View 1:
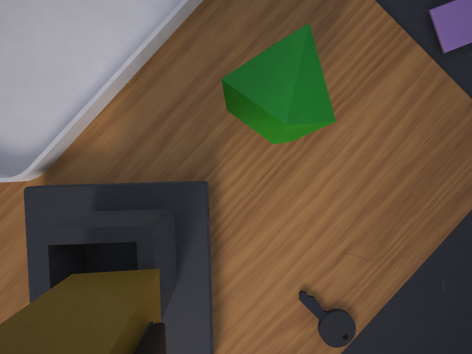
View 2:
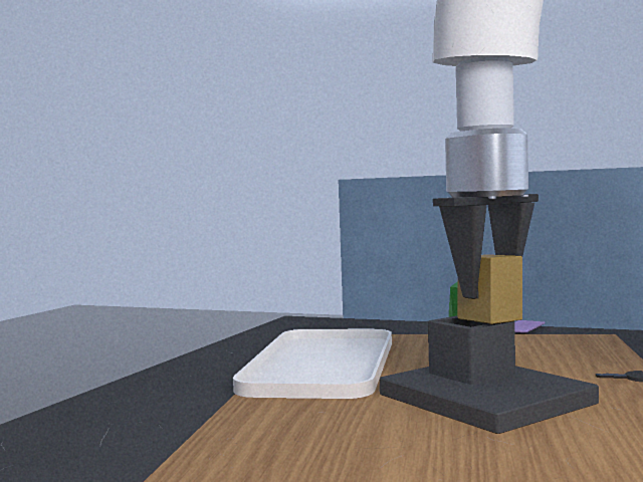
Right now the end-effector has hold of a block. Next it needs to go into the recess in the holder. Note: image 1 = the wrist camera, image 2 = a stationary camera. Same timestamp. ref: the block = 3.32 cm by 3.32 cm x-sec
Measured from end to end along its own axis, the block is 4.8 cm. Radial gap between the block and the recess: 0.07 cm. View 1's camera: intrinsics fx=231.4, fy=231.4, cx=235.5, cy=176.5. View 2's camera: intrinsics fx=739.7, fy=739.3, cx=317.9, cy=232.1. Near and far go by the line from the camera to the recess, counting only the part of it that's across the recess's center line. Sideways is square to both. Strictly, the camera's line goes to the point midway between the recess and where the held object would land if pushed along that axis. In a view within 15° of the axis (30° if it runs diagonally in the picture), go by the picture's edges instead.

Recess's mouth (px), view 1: x=94, y=286
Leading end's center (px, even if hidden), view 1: x=118, y=311
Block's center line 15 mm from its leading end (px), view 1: x=99, y=338
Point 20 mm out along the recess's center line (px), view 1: x=58, y=317
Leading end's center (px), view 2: x=489, y=319
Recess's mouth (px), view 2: x=470, y=321
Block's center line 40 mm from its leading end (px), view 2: x=489, y=266
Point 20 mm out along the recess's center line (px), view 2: x=470, y=294
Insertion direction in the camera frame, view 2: [0.04, 1.00, 0.06]
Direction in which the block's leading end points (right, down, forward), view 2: [0.01, 1.00, 0.02]
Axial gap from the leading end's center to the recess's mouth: 1 mm
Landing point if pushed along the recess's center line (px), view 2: x=489, y=321
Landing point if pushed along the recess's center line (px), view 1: x=119, y=310

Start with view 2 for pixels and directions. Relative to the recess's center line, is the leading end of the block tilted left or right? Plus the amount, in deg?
Left, 1.1 deg

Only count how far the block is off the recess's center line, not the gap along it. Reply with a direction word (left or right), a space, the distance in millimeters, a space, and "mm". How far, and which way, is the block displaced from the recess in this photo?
right 14 mm

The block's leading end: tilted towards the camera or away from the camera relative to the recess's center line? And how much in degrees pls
Towards, 2.6 deg

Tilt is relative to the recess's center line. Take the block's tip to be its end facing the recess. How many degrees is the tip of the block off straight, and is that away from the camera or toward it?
2.6°, toward the camera

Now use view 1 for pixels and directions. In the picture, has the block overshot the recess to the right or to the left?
It has overshot to the right.
